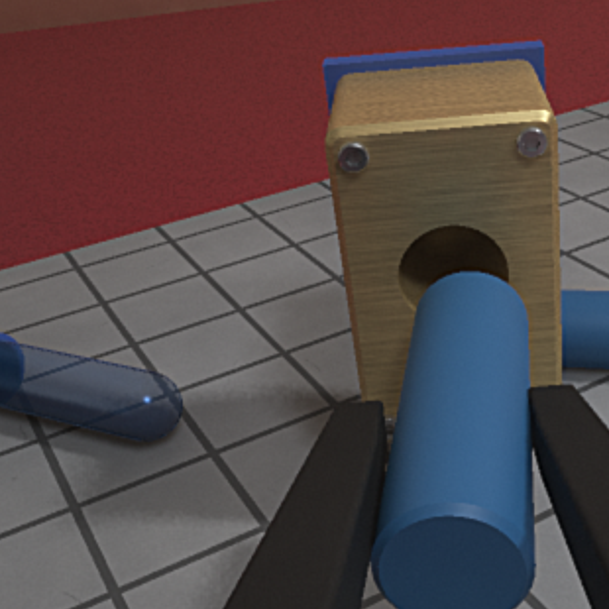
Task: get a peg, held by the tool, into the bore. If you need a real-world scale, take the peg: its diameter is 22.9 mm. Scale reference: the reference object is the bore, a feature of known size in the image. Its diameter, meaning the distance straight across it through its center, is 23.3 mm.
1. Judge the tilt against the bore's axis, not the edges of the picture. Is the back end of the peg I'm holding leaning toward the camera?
Yes.
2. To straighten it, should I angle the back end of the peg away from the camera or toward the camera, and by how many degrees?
Away from the camera, 2 degrees
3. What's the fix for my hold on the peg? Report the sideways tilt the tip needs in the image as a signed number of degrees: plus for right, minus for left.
-5°
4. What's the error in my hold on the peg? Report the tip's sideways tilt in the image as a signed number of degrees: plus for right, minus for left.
5°
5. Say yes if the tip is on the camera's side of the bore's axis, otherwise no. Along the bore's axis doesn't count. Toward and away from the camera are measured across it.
no
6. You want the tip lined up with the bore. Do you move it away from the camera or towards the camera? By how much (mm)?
5 mm towards
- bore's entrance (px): (453, 276)
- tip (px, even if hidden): (471, 320)
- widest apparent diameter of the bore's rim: 111 px
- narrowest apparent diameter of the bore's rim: 99 px
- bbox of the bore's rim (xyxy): [397, 225, 508, 325]
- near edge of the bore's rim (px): (447, 225)
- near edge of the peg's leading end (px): (466, 275)
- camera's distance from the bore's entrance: 20.5 cm
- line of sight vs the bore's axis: 26°
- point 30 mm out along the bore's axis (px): (460, 349)
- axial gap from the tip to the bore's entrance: 10 mm
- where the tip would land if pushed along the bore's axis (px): (468, 297)
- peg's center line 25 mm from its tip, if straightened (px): (479, 386)
